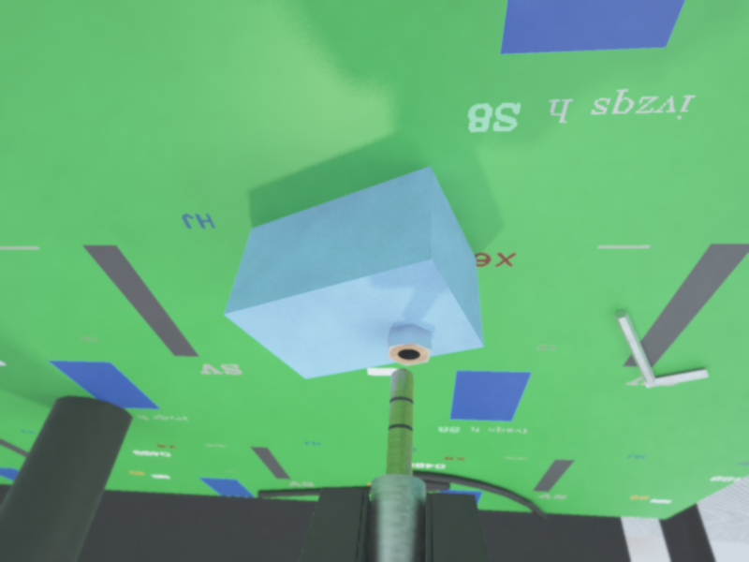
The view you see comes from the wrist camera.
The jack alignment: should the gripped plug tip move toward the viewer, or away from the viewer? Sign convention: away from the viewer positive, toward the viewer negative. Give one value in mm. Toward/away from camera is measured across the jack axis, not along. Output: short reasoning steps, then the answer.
Tip at (402, 372), jack at (408, 354)
Gap along the axis ≈ 8.0 mm
Pushed straight in, it lands at (403, 347)
Its miss has a component of 6.8 px toward the viewer
Scale that way ≈ 1.71 px/mm
Offset = 6.8 / 1.71 = 4.0 mm
Answer: 4.0
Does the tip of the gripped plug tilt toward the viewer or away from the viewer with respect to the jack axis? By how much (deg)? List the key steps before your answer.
If it were straight, the gripped plug would be seen about 63° from end-on
It's seen about 59° from end-on
Its back end leans 63 - 59 = 4° toward the viewer, so its tip points away from the viewer
Answer: Away, 4°
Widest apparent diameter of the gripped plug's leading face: 16 px
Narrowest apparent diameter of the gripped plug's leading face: 8 px
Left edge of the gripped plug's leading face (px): (394, 372)
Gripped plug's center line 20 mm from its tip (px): (400, 442)
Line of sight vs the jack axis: 61°
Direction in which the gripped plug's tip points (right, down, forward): [0.07, -0.74, 0.67]
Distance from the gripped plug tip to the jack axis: 4.3 mm
